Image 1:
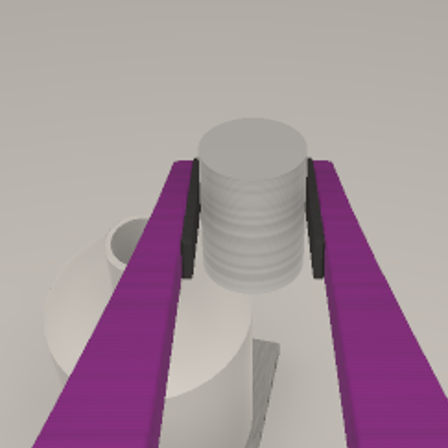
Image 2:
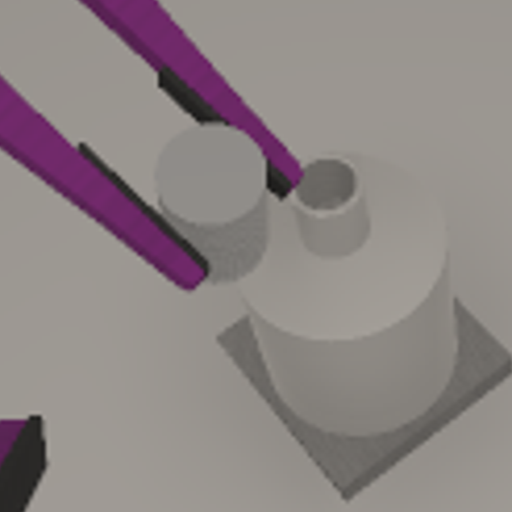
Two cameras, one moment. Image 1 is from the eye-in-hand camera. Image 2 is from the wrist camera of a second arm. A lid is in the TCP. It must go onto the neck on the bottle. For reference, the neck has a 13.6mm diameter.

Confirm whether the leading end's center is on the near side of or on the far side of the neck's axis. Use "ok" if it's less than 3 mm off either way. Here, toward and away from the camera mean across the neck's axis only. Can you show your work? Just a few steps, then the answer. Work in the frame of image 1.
Image 1: leading end at [253, 259], neck at [140, 241]
Image 2: leading end at [217, 237], neck at [325, 184]
Let g be the gap along the axis, d the offset away from image 1's camera, and s the offset to the right in image 1
s ≈ 20.2 mm
In image 1 it looks -6.2 mm out along the axis: 0.62 g + 0.78 d - 0.07 s = -6.2
In image 2 it looks -4.7 mm out along the axis: 0.57 g - 0.6 d - 0.57 s = -4.7
Solving: g = 3.0 mm, d = -8.5 mm
Answer: Near side
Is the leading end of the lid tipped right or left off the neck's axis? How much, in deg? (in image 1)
1° left
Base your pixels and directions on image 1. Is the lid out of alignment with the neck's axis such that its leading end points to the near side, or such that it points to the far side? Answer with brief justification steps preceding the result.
If it were straight, the lid would be seen about 37° from end-on
It's seen about 48° from end-on
Its tail end leans 48 - 37 = 11° to the far side, so its leading end points to the near side
Answer: Near side
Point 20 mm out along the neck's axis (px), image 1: [131, 168]
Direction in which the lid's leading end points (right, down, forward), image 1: [0.00, 0.87, 0.50]
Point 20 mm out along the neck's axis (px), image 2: [310, 117]
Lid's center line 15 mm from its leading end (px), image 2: [213, 199]
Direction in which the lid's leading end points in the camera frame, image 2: [-0.09, 0.38, 0.92]
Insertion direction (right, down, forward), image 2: [0.07, 0.49, 0.87]
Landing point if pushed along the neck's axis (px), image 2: [220, 246]
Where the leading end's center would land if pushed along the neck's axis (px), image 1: [253, 269]
